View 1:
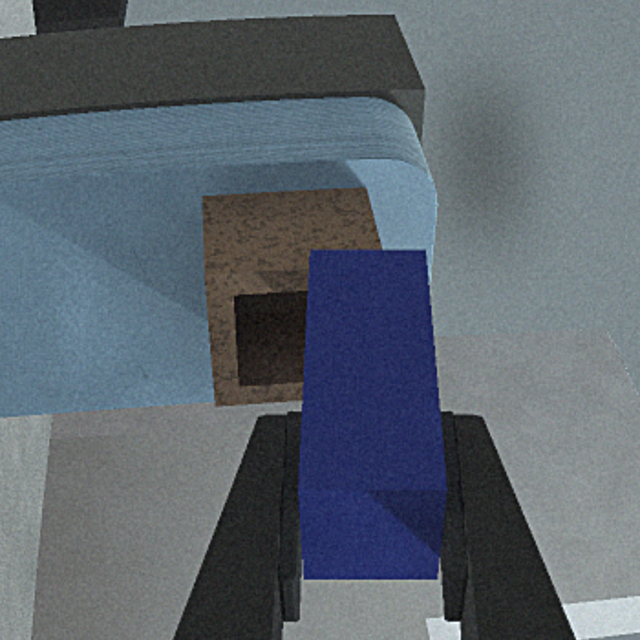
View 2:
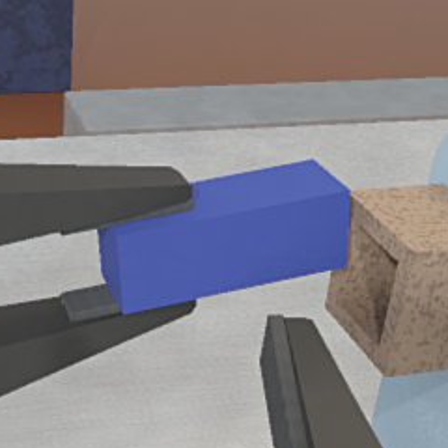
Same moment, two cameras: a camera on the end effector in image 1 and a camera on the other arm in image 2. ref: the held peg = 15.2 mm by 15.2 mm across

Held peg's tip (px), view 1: (367, 294)
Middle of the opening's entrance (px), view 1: (296, 338)
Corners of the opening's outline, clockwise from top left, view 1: (233, 295), (358, 287), (354, 379), (238, 386)
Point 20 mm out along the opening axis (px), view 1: (310, 437)
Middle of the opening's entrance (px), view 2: (365, 282)
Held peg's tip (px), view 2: (329, 212)
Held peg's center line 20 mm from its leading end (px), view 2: (226, 233)
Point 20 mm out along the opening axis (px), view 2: (262, 292)
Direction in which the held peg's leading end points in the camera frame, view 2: [0.97, -0.21, 0.15]
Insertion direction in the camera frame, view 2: [0.97, -0.11, 0.22]
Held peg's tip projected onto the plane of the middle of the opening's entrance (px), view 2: (348, 210)
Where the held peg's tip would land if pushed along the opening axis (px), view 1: (363, 277)
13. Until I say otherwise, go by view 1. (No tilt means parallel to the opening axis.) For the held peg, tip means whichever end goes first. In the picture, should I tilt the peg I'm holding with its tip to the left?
Yes
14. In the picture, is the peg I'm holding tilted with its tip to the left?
No
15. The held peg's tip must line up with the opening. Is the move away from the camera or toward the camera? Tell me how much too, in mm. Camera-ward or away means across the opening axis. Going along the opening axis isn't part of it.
9 mm away
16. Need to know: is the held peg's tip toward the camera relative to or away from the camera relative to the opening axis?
Toward
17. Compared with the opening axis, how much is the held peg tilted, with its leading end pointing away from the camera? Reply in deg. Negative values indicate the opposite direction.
1
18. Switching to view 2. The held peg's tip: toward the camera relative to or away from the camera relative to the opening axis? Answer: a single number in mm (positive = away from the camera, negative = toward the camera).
4
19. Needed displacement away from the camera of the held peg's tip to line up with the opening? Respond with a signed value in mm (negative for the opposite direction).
-4
